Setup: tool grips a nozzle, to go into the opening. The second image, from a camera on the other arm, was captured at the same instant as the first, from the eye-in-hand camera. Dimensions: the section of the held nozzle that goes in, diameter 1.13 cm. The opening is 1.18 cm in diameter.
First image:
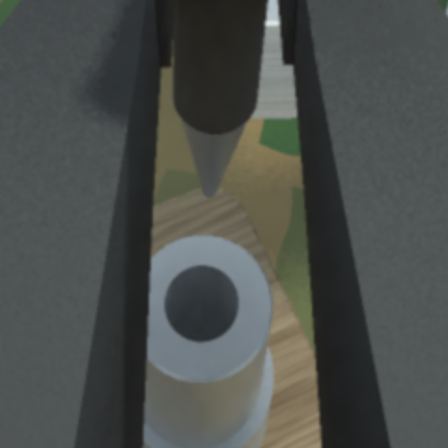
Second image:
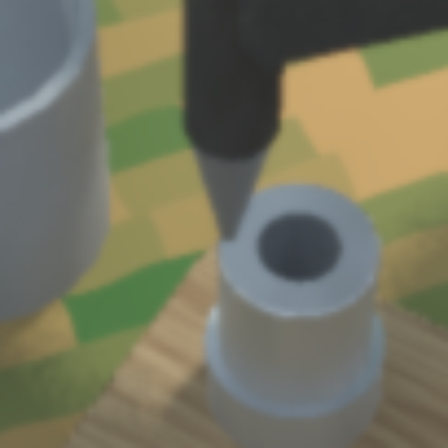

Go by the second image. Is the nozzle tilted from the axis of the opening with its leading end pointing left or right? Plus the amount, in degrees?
left, 1.0 deg
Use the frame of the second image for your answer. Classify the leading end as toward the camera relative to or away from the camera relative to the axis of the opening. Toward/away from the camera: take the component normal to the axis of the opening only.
toward
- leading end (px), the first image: [209, 191]
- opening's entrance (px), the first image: [201, 302]
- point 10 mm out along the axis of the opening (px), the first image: [203, 268]
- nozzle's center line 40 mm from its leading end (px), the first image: [219, 22]
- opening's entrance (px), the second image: [299, 246]
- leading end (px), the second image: [228, 235]
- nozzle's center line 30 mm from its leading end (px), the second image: [232, 91]
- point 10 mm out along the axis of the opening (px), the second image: [301, 204]
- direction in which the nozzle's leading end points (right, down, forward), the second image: [0.03, 0.61, 0.79]
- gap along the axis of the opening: 11.7 mm
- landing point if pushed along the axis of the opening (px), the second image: [228, 284]
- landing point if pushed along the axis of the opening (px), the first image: [207, 231]
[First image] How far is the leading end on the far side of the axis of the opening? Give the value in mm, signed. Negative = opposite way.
11.6
